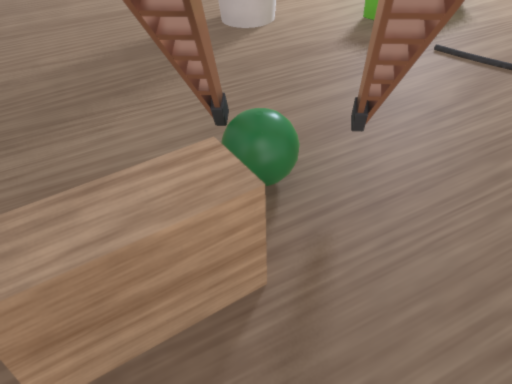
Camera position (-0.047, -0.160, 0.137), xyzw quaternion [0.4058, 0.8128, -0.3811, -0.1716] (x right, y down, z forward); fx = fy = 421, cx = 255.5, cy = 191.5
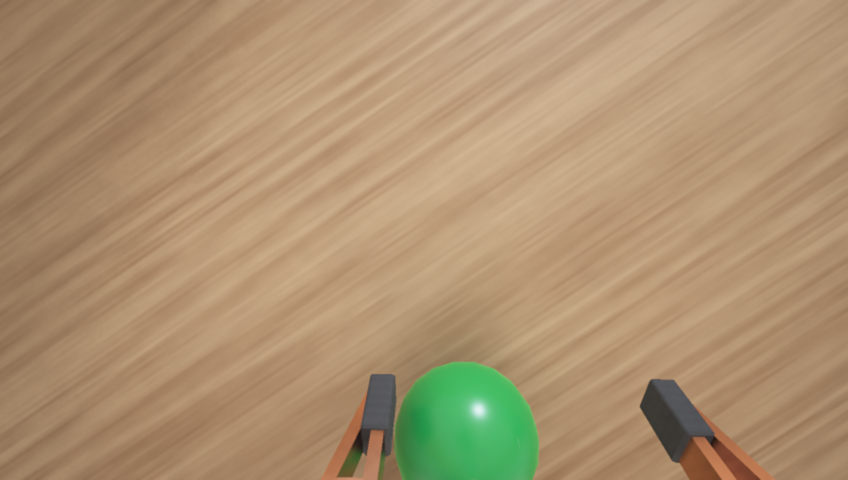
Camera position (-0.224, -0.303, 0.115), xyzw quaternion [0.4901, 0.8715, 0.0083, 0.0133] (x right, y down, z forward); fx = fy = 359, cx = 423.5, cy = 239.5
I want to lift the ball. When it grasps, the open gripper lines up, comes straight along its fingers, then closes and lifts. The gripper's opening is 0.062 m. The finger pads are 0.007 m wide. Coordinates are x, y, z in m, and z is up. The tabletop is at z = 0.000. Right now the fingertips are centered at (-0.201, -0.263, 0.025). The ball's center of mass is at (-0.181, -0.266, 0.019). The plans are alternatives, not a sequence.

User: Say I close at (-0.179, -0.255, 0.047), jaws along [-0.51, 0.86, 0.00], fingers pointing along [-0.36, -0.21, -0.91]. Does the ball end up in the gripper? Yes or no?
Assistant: No

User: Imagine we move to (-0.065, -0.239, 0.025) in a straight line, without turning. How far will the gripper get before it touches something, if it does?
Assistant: About 0.073 m
